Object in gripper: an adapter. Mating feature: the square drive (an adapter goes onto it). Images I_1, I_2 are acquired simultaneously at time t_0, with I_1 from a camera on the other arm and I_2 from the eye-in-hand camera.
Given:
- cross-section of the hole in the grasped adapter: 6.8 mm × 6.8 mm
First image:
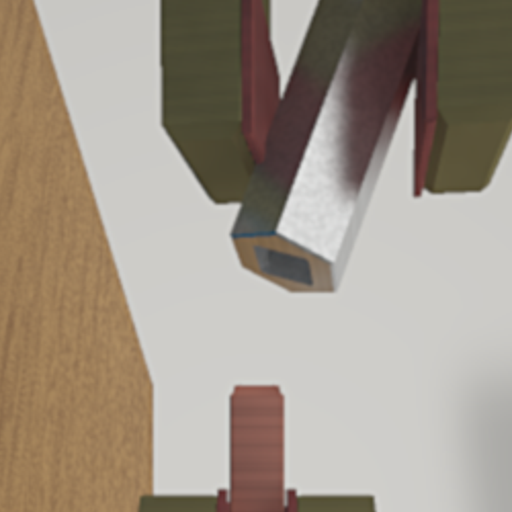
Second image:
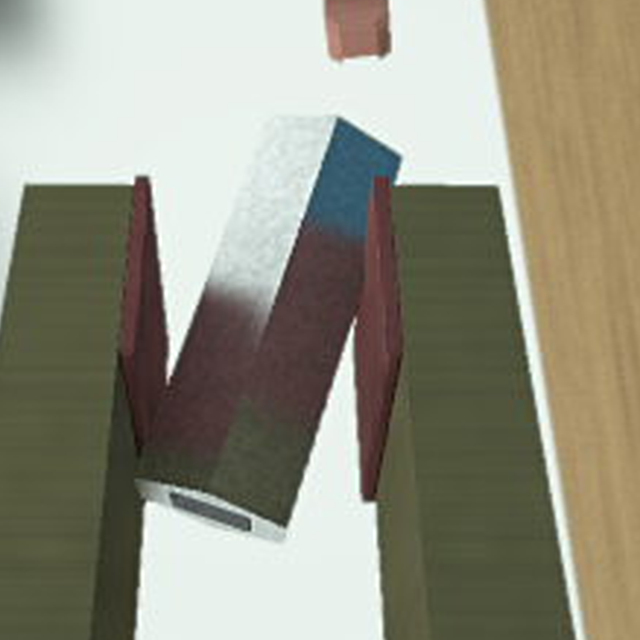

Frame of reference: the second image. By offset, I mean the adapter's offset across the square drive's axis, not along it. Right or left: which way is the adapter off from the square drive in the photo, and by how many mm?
Left, 3.1 mm
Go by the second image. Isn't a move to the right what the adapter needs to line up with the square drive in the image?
Yes
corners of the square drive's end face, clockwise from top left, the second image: x=330, y=27, x=384, y=21, x=387, y=60, x=334, y=66
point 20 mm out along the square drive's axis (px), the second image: x=371, y=207
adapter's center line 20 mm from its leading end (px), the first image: x=340, y=112
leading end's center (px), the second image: x=332, y=154
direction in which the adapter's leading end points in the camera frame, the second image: [0.31, -0.87, 0.38]
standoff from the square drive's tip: 13.8 mm
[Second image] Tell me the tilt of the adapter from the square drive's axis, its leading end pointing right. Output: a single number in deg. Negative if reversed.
19
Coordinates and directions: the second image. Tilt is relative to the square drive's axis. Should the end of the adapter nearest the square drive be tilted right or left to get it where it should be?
left
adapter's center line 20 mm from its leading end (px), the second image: x=264, y=354
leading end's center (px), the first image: x=283, y=266
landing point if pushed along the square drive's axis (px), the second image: x=327, y=46
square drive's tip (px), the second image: x=359, y=44
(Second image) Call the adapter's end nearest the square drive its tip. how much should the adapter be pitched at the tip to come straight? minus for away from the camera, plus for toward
-10°
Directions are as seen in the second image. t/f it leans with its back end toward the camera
false
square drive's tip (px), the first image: x=257, y=386
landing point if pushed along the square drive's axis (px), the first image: x=283, y=386
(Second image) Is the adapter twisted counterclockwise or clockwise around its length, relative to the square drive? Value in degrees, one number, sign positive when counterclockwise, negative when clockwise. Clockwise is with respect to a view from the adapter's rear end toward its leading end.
-11
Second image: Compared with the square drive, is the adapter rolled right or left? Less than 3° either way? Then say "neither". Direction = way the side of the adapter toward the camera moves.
right
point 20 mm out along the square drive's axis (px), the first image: x=257, y=211
